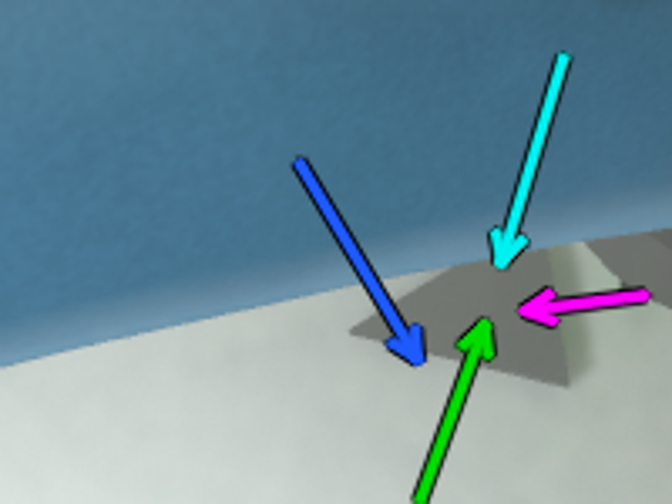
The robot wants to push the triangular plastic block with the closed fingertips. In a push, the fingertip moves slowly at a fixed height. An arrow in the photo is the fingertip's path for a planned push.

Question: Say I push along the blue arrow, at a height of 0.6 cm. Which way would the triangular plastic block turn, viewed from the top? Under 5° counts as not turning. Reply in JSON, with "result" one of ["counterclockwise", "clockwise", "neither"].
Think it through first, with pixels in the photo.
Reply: The push goes from [299, 163] to [417, 358].
In the photo, it goes mostly down.
The center of mass is at [486, 311].
The push's line passes left of the center of mass.
Pushing down, left of the center of mass, turns it counterclockwise.
Answer: {"result": "counterclockwise"}
